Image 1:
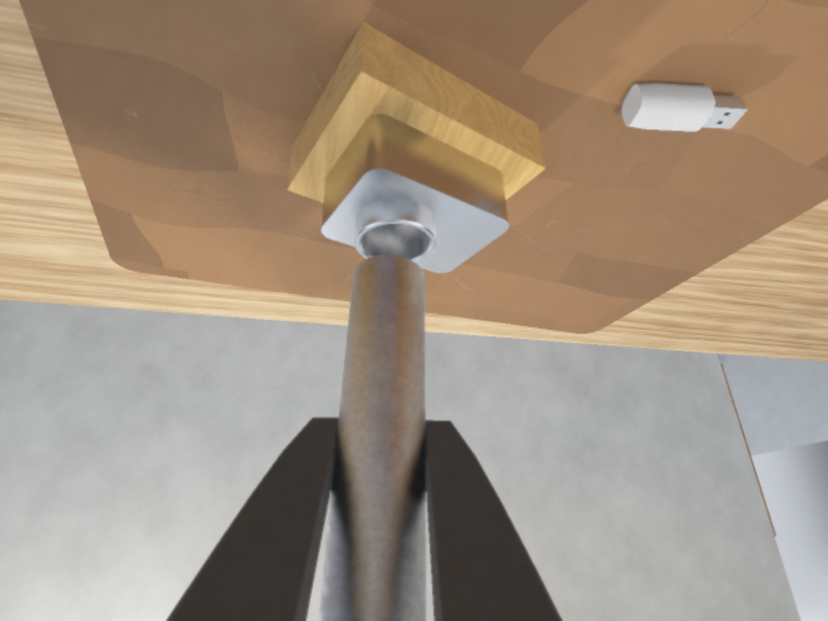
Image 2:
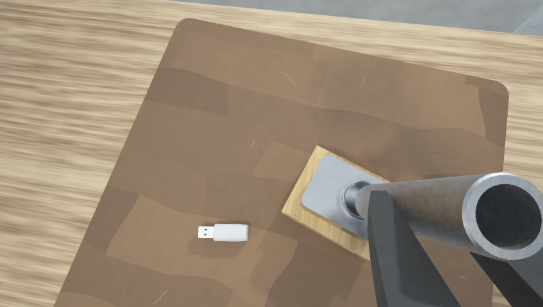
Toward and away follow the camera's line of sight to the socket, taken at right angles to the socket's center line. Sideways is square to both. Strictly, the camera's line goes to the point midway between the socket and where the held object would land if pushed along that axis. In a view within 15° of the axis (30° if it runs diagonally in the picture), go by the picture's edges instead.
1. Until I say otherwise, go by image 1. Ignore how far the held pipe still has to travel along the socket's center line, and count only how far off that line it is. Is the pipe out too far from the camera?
No

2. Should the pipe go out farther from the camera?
Yes

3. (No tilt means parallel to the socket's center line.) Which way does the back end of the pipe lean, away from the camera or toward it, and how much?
Toward the camera, 8 degrees.

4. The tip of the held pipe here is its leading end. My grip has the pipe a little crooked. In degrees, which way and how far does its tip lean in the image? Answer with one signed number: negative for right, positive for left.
-2°

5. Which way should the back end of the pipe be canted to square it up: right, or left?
It should be canted right.

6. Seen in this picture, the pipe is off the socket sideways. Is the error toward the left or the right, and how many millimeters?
Toward the left, 2.0 mm

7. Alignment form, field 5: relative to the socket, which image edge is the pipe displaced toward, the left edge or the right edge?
Left edge
